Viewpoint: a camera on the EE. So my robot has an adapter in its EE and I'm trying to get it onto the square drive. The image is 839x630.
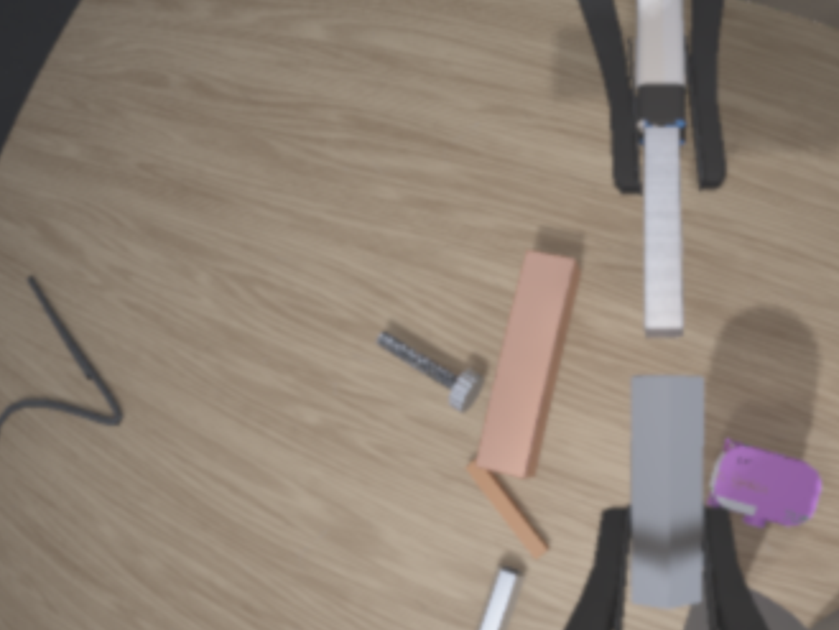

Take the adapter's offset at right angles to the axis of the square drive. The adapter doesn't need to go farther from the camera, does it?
No, it doesn't.
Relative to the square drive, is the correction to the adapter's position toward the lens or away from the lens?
Toward the lens
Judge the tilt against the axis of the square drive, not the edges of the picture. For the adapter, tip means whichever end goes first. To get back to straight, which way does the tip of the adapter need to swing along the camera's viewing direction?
Away from the camera
